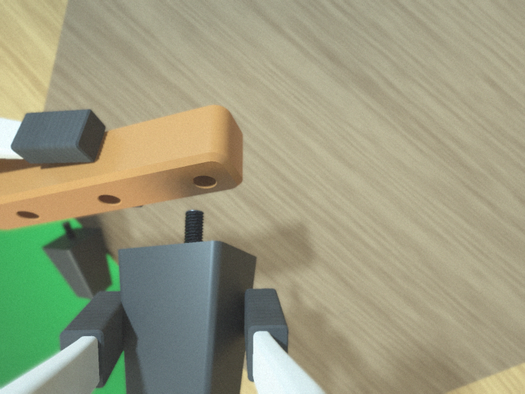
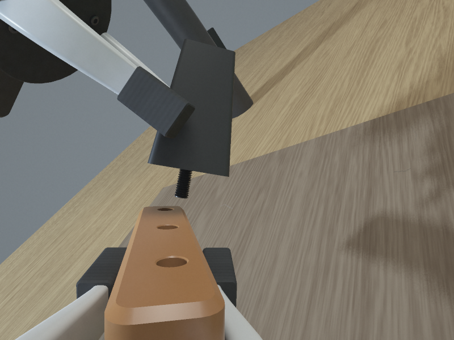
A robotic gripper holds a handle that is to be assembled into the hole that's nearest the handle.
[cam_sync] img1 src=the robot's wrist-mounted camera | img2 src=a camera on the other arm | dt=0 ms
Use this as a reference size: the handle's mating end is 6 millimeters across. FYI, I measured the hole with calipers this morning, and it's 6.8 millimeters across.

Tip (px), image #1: [194, 212]
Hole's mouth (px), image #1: [204, 182]
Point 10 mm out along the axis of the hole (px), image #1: [202, 212]
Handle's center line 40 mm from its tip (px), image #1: [189, 352]
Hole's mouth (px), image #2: [165, 209]
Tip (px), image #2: [181, 197]
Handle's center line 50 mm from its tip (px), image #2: [202, 79]
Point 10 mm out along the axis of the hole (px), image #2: [165, 186]
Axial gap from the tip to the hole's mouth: 6 mm
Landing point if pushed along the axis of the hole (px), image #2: [181, 211]
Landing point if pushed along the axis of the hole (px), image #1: [196, 195]

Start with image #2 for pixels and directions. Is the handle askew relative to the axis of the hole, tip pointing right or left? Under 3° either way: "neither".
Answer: Left

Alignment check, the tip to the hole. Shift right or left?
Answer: Left

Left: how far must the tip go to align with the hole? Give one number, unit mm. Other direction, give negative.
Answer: 7

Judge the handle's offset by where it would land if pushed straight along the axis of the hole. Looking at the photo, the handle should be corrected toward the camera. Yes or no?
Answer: No

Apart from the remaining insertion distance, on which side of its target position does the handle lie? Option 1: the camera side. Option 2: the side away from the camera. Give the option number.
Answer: 1

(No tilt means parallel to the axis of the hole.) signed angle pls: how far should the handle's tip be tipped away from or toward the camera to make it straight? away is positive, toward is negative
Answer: -2°

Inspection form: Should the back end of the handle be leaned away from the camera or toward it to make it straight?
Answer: The back end should be leaned 2° away from the camera.

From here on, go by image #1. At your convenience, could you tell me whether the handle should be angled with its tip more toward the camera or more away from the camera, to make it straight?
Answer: Away

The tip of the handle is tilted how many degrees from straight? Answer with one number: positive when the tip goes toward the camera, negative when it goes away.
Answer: +10°

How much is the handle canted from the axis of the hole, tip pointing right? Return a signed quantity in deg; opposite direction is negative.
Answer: -2
